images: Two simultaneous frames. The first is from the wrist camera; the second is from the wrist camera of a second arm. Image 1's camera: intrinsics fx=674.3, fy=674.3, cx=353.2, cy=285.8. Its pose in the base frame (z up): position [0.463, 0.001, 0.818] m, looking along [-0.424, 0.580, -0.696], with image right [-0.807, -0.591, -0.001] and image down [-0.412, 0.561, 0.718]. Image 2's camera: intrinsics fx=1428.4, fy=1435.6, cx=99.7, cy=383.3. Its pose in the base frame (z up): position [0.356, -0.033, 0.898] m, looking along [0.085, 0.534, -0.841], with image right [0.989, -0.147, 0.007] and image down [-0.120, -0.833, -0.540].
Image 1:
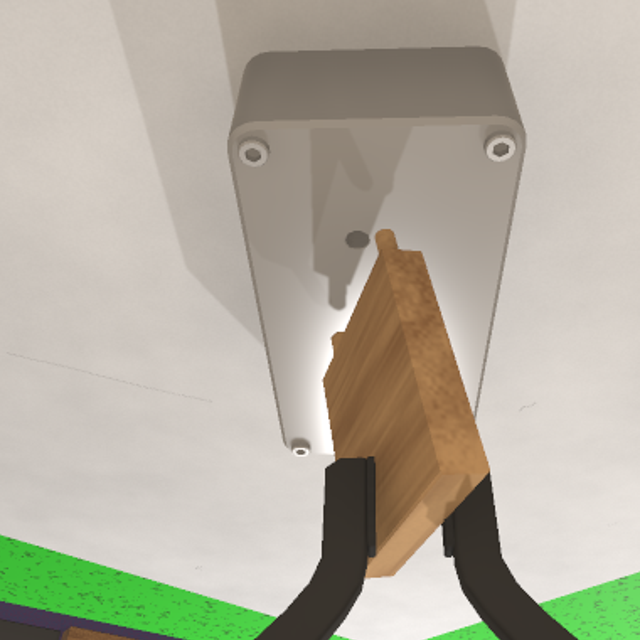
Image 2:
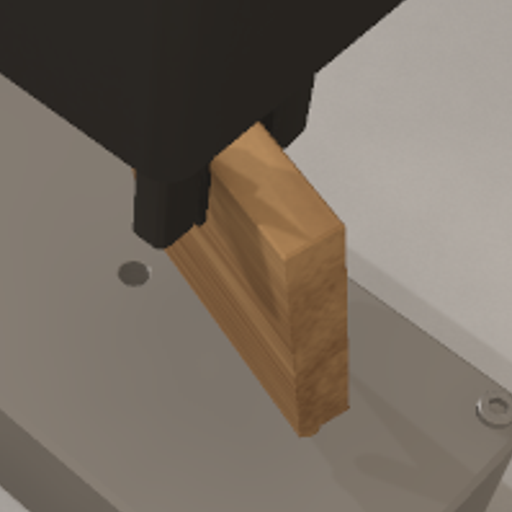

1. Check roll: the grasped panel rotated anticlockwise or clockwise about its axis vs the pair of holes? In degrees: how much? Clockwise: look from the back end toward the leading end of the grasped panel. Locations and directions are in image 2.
18 degrees clockwise
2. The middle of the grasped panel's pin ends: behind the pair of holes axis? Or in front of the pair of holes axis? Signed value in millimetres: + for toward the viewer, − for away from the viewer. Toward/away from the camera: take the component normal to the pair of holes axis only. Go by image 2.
4
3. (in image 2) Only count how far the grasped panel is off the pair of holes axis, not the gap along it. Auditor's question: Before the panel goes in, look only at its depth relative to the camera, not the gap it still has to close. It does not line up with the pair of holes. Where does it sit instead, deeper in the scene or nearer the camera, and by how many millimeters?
Nearer the camera, 4 mm
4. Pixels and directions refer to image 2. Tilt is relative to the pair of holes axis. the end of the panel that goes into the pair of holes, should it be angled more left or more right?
left
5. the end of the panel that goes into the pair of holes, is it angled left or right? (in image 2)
right
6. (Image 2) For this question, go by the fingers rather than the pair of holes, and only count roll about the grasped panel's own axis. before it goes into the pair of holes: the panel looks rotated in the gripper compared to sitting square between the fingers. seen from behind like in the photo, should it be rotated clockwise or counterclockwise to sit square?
counterclockwise
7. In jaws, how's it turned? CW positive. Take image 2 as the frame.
+18°
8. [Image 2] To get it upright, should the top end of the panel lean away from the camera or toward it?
away
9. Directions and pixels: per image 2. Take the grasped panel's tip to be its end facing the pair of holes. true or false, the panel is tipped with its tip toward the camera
false
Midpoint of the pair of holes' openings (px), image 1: (359, 295)
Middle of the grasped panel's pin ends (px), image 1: (359, 288)
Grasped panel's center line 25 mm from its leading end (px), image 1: (380, 383)
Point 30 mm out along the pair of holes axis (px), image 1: (359, 402)
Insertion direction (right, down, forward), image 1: [0.00, -0.72, 0.70]
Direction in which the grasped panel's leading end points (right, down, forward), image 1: [-0.16, -0.76, 0.63]
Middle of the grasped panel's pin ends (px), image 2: (246, 343)
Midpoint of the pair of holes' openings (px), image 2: (213, 333)
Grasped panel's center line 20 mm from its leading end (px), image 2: (236, 273)
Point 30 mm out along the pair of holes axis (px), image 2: (228, 213)
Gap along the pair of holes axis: 4 mm
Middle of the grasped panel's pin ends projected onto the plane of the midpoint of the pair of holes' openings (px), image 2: (243, 358)
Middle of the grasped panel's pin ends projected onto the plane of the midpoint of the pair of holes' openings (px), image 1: (359, 275)
